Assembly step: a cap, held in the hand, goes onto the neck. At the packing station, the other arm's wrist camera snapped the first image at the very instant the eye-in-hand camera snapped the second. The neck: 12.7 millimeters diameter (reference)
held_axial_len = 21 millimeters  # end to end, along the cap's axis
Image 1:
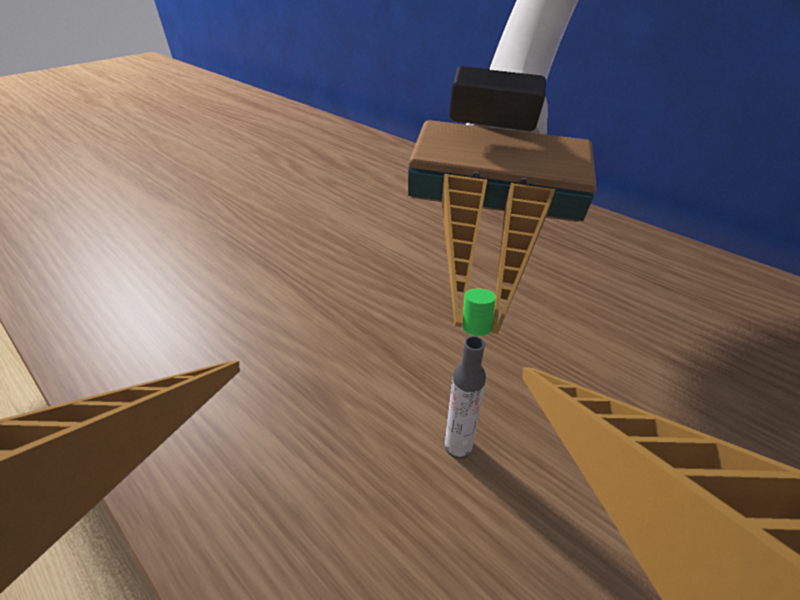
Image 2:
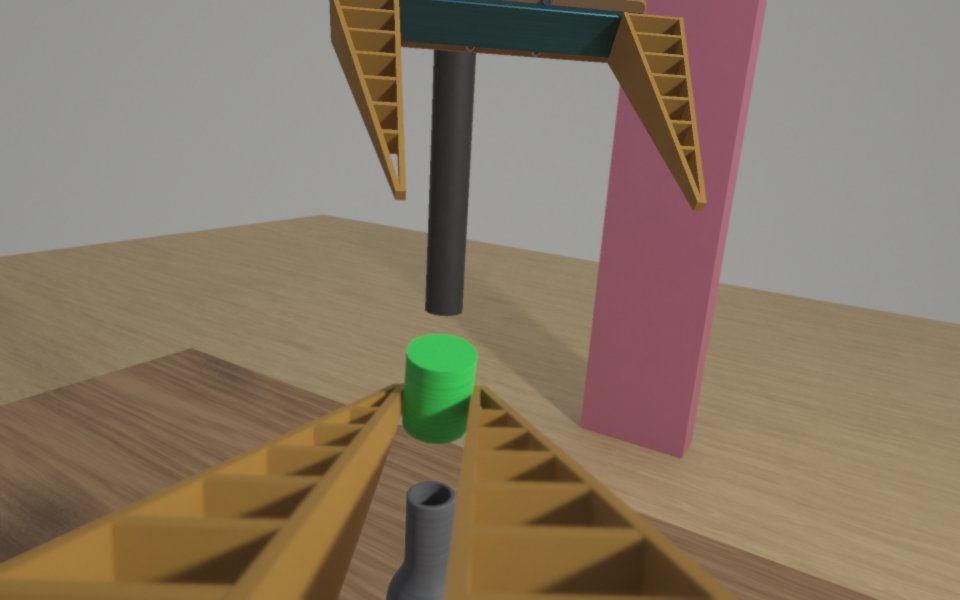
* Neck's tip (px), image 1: (474, 342)
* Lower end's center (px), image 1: (477, 328)
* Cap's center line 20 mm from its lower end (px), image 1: (479, 298)
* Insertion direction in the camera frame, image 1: [0.00, 0.75, 0.66]
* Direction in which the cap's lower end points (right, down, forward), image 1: [0.01, 0.86, 0.50]
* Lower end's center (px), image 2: (435, 422)
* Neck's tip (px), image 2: (431, 494)
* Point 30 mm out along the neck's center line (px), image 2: (435, 386)
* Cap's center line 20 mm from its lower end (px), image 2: (441, 357)
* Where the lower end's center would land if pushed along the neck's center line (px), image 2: (432, 482)
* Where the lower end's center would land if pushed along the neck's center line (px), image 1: (474, 348)
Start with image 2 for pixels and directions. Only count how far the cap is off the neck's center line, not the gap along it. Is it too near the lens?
No
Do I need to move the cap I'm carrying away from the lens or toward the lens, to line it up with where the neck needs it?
I need to move it toward the lens.
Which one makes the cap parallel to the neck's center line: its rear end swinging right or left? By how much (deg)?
Left, 2 deg
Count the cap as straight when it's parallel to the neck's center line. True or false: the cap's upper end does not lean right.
false
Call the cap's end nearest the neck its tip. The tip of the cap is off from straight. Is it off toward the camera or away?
away
